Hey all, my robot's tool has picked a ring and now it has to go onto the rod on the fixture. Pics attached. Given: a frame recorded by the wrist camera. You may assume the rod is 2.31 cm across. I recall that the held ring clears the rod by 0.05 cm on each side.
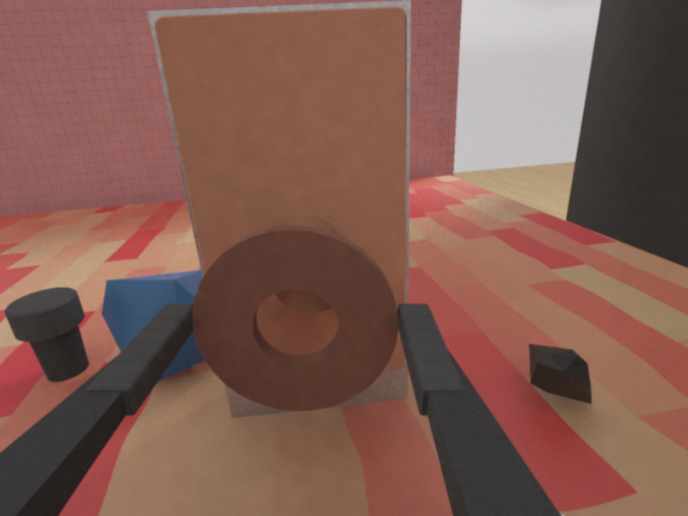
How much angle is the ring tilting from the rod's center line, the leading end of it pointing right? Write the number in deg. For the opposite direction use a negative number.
5
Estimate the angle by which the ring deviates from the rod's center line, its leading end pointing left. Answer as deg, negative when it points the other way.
-5
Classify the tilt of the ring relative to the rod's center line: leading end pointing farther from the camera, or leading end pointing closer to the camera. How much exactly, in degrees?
Farther, 1 deg
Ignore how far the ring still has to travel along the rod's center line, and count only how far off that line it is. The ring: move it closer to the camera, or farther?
Closer
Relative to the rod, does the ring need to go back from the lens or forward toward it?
Forward toward the lens, 11 mm.
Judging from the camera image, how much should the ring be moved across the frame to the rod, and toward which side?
4 mm toward the right
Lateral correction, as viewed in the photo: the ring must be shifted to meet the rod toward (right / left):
Right
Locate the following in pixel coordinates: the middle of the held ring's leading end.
(297, 319)
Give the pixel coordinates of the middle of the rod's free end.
(311, 279)
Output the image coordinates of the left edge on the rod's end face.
(271, 279)
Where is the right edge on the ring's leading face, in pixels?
(395, 322)
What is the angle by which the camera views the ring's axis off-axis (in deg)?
30 deg
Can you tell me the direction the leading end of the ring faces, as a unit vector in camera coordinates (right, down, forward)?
[0.00, -0.34, 0.94]
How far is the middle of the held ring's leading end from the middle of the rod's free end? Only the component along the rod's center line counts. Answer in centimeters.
0.5 cm
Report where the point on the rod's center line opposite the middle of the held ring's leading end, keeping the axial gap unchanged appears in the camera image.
(311, 285)
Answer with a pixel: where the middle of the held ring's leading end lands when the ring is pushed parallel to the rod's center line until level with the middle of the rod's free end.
(298, 312)
